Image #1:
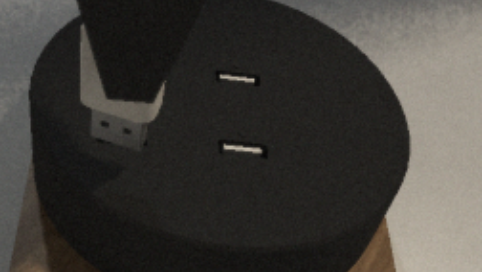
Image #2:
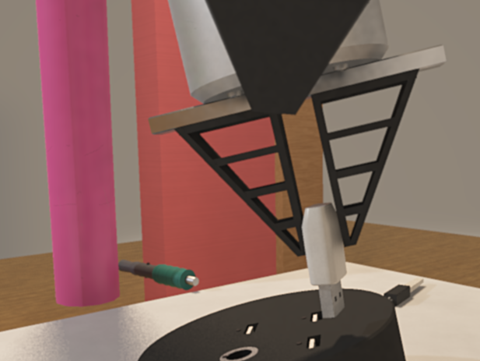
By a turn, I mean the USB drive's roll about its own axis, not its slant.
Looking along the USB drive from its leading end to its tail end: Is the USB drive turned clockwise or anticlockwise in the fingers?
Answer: Anticlockwise

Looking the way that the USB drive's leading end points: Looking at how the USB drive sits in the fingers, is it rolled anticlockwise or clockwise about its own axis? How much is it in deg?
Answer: 16.7° clockwise
